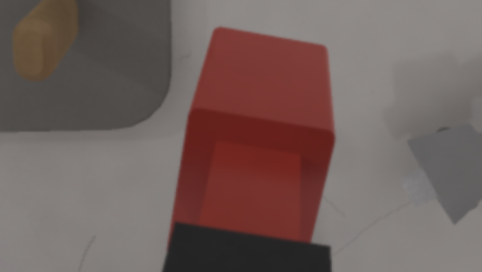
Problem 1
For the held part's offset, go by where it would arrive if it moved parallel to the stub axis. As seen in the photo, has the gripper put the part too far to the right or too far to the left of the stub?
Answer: It has put it too far to the right.

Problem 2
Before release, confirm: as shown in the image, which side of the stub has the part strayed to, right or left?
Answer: Right

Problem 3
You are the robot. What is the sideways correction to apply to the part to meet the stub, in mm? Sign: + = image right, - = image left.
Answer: -33.0 mm

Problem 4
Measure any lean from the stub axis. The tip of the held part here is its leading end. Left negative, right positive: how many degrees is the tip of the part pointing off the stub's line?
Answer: 5°

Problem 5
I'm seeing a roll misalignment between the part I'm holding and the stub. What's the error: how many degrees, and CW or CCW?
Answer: 9° CW

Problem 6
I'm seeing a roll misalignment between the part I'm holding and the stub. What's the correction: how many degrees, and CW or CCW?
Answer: 9° CCW

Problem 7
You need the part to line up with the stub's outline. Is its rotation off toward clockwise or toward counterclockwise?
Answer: It's off toward clockwise.

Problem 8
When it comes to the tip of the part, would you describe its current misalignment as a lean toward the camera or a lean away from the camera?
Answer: Toward
